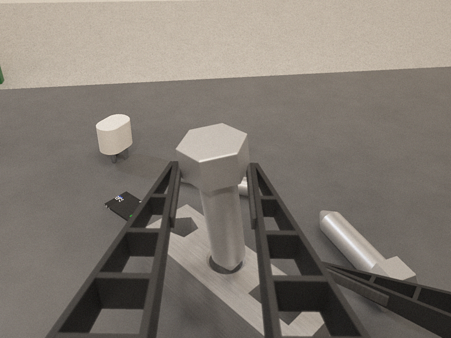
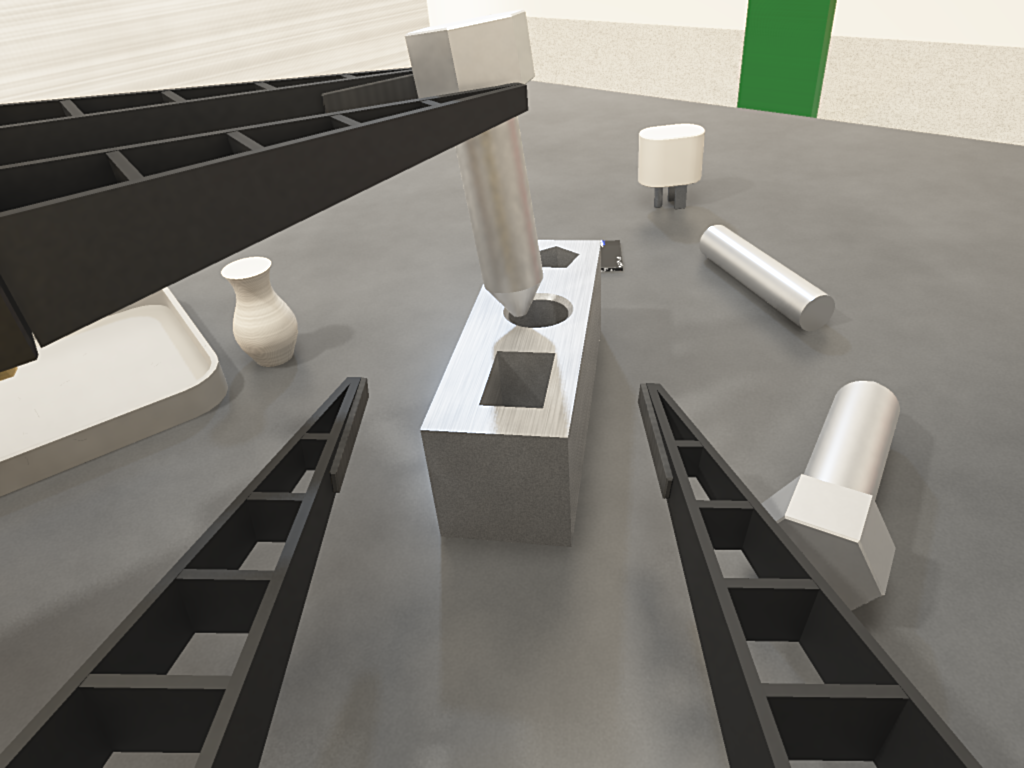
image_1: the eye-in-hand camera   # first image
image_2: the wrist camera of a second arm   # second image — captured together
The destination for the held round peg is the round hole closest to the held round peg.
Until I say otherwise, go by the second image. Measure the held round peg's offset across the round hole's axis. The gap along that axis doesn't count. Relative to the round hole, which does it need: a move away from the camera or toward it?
away
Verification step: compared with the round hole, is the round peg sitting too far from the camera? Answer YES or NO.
NO
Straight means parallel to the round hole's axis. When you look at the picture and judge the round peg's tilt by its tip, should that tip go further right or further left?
The tip should go further left.
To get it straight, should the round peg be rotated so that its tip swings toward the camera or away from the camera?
Away from the camera
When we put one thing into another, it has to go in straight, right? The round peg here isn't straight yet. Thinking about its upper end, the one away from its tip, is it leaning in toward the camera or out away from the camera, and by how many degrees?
Out away from the camera, 6 degrees.
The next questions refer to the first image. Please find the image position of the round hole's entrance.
(225, 259)
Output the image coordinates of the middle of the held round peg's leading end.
(230, 267)
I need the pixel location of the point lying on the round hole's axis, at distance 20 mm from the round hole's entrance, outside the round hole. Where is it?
(227, 234)
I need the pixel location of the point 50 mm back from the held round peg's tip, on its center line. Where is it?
(220, 200)
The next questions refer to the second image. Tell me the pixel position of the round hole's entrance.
(538, 309)
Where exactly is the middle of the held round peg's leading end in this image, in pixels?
(519, 313)
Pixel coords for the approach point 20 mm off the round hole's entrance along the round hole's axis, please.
(534, 255)
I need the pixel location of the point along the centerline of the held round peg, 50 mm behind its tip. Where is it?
(491, 157)
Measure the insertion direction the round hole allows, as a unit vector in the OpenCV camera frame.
[0.07, 0.81, 0.58]
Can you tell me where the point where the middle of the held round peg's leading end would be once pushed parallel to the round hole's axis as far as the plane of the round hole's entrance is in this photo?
(520, 321)
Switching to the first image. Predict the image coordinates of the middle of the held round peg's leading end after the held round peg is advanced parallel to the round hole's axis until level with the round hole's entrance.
(230, 270)
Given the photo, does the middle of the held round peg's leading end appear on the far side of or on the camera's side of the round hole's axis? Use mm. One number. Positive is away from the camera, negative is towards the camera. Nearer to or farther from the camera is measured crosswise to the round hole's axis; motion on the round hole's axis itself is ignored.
-9.0
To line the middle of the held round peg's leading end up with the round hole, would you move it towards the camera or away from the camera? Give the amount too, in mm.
Away, 9.0 mm
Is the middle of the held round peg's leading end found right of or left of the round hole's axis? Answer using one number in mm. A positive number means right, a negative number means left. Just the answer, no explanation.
3.0
